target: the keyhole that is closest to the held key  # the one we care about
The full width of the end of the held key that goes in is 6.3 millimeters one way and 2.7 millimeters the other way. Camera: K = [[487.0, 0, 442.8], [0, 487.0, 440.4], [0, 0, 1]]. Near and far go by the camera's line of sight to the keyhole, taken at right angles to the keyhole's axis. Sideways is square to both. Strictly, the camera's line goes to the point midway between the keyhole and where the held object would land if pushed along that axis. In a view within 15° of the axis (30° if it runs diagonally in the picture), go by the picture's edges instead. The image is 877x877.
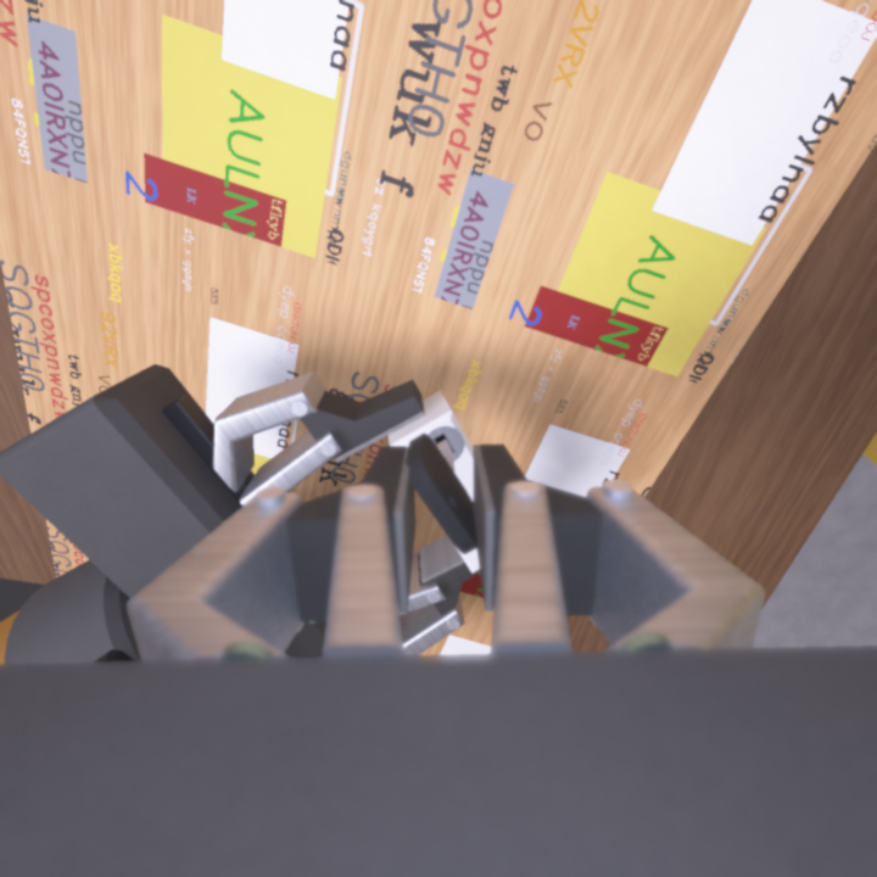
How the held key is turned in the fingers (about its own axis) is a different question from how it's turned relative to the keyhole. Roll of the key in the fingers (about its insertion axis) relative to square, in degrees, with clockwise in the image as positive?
-31°

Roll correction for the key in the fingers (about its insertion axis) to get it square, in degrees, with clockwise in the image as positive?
31°

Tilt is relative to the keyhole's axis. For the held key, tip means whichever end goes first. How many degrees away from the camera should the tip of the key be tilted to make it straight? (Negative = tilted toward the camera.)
-4°

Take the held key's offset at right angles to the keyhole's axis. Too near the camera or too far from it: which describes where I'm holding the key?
Too near the camera.

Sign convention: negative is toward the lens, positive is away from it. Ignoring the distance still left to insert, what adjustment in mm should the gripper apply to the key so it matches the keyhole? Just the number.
3.4

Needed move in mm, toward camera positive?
-3.4 mm

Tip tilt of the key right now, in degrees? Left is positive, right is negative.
-7°
